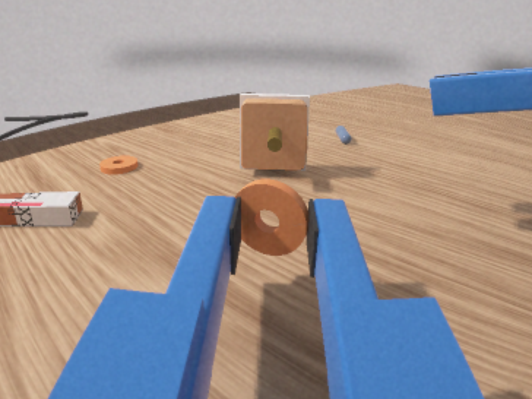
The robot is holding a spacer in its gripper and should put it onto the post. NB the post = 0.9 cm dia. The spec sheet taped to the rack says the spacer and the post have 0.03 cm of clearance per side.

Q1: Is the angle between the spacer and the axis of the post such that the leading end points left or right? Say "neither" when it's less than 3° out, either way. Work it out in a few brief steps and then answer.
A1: Leading end at [271, 215]
10 mm back along its center line: [261, 228]
If it were straight, that would be at [271, 228]
The difference has a component of 9.3 px left
At about 2.82 px/mm, that's 9.3 / 2.82 = 3.3 mm
Its rear end leans asin(3.3 / 10) = 19° that way, so its leading end points right
So: right

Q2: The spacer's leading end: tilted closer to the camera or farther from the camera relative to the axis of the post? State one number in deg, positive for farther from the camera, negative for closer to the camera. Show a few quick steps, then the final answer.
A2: Leading end at [271, 215]
10 mm back along its center line: [261, 228]
If it were straight, that would be at [271, 228]
The difference has a component of 1.1 px farther from the camera
At about 2.45 px/mm, that's 1.1 / 2.45 = 0.4 mm
Its rear end leans asin(0.4 / 10) = 2° that way, so its leading end points closer to the camera
So: -2
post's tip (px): [274, 144]
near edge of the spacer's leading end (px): [272, 179]
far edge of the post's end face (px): [274, 151]
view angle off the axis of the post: 16°
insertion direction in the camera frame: [0.02, -0.37, 0.93]
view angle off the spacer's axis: 35°

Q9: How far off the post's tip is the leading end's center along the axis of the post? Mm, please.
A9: Unclear from this far: about 78 to 102 mm. A closer look would settle it.
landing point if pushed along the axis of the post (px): [274, 145]
